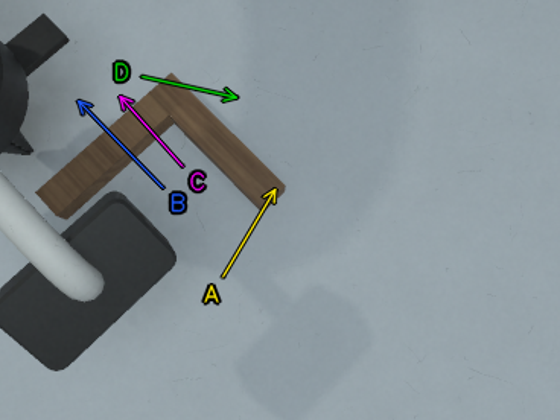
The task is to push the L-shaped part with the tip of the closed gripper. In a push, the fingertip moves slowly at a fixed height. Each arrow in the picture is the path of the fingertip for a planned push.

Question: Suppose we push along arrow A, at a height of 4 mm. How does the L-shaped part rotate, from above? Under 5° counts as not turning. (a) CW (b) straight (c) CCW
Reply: c
